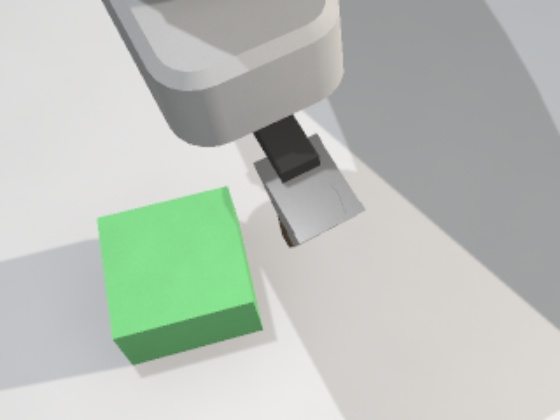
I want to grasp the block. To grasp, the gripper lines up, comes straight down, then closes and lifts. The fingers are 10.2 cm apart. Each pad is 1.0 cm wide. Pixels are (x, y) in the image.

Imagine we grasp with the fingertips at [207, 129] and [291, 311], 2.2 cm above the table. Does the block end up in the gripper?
No.
